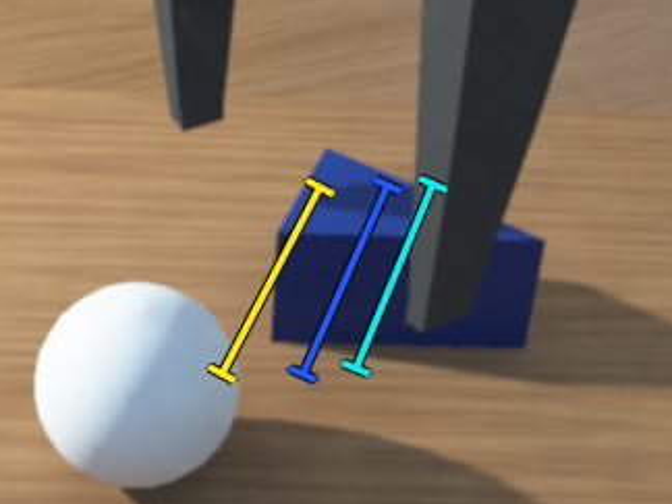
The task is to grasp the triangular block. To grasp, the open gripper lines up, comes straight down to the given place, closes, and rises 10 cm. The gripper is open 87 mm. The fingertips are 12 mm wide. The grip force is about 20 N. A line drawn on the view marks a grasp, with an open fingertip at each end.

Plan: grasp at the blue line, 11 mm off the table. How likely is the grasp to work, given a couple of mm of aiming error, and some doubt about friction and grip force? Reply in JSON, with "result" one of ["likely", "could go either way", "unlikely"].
{"result": "likely"}
